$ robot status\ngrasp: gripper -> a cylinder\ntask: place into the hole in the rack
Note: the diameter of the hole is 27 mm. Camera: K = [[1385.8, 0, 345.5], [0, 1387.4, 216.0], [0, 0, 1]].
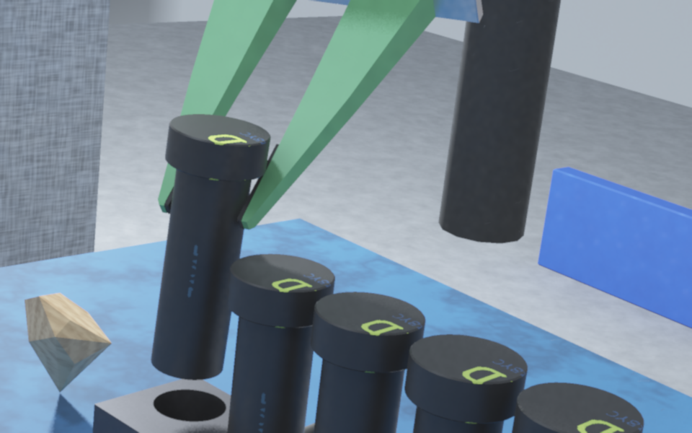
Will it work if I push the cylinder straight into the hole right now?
No. Swing the cylinder's top 3° left, pivoting on its tip. Move the cylinder 2 mm right and 3 mm toward the camera. Then push it straight in.

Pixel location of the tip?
x=187, y=363

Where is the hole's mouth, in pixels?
x=189, y=405

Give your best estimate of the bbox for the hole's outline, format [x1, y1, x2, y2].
[153, 389, 226, 421]

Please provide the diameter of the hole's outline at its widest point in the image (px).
73

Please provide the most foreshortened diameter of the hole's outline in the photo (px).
32

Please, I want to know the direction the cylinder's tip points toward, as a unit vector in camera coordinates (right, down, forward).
[-0.16, 0.93, 0.32]

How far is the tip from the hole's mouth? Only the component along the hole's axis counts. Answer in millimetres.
15 mm

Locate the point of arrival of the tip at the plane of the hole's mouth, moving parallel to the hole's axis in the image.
x=183, y=400

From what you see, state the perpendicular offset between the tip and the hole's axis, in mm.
4
